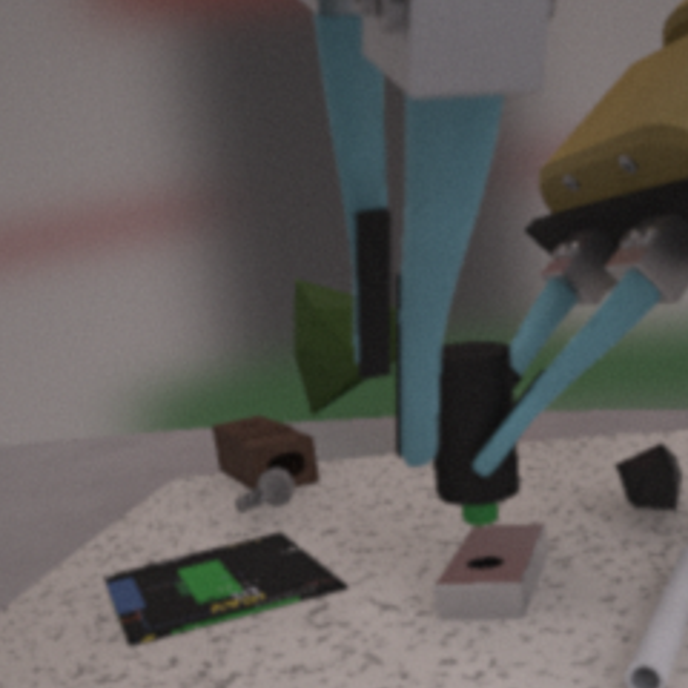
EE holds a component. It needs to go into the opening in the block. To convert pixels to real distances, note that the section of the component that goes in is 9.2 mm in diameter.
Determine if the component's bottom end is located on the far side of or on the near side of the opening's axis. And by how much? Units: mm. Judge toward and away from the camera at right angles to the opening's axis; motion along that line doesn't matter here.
Can't tell exactly from this view: probably between 4.0 mm to the near side and 6.0 mm to the far side. A closer look or another angle would help.
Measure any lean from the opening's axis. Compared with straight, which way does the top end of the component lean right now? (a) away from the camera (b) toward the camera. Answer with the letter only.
b
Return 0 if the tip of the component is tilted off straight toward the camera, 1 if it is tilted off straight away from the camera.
1
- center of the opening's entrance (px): (485, 563)
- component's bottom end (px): (480, 518)
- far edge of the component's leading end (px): (480, 512)
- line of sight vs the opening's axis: 71°
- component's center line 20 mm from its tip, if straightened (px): (472, 441)
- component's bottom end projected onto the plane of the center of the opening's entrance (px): (485, 562)
